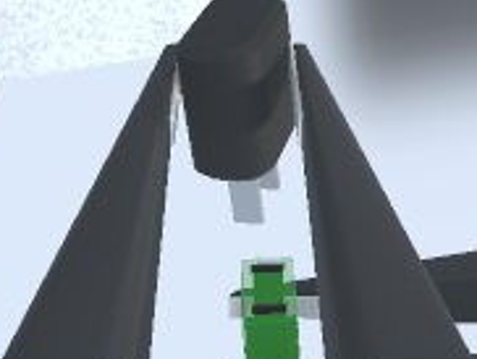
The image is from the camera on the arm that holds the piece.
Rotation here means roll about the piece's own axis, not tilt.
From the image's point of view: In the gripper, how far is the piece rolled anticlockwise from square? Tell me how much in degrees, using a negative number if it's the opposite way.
-18
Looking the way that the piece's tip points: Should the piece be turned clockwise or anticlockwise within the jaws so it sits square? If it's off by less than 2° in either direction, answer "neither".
Anticlockwise
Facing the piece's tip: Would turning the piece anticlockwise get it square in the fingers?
No
